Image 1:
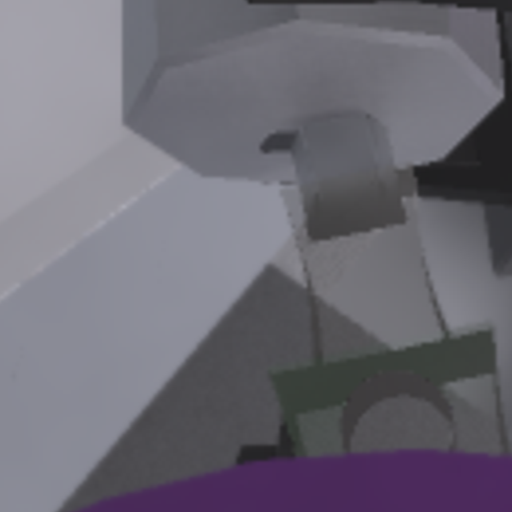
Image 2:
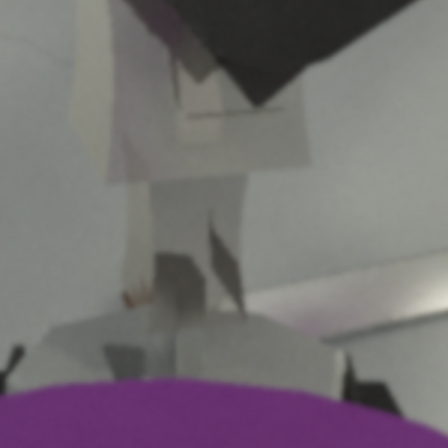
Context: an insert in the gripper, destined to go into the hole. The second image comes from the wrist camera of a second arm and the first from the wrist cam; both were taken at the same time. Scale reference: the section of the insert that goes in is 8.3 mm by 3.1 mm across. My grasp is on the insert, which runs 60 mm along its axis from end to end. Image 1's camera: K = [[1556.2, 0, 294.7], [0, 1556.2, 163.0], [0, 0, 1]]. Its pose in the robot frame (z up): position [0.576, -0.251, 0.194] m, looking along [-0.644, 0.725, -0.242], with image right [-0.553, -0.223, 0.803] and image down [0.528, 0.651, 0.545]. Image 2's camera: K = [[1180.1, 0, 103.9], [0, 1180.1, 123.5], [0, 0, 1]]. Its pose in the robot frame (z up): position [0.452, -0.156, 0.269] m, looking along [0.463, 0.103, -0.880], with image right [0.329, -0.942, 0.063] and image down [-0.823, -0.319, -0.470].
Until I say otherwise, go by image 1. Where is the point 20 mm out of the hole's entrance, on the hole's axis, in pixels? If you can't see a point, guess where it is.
(320, 361)

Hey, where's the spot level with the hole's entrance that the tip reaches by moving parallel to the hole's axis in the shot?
(335, 117)

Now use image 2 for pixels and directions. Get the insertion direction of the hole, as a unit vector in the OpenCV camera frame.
[0.01, 0.98, 0.19]

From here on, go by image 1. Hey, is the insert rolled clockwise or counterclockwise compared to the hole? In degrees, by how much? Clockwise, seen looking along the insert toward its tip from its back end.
Counterclockwise, 3°

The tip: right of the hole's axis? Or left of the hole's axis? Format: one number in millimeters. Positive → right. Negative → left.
+2.3

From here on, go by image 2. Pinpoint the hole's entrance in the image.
(129, 361)

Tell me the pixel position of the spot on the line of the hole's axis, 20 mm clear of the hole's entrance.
(128, 153)

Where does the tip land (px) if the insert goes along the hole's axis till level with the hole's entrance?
(181, 368)

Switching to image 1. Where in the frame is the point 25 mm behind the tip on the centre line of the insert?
(395, 410)

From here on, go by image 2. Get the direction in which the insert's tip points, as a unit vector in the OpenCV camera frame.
[0.02, 0.95, 0.32]

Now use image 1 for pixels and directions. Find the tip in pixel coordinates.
(335, 124)

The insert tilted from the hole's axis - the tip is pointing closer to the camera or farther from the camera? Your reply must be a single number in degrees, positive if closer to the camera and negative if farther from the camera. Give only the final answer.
+1

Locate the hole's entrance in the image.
(309, 140)

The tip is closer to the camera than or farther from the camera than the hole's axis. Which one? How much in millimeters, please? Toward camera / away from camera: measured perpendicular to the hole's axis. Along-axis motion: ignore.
Closer, 4.5 mm

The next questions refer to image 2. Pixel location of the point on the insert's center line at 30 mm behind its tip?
(183, 47)

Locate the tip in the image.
(181, 361)
